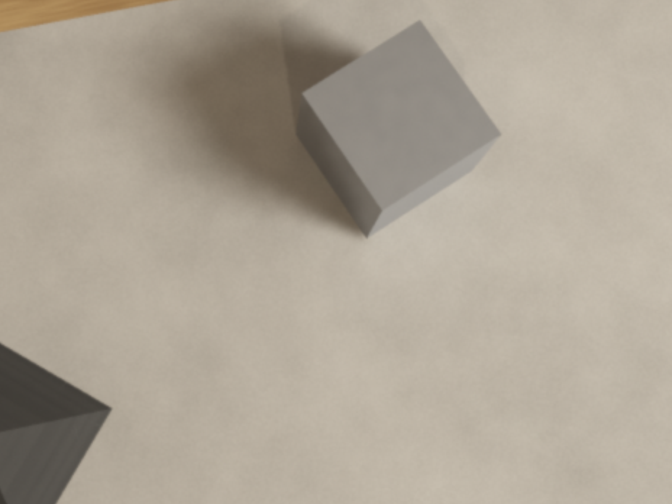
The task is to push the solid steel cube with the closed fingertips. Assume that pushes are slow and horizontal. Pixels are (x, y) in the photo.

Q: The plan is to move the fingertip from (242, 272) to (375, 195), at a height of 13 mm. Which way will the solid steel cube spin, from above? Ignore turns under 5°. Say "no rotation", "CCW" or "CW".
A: CCW
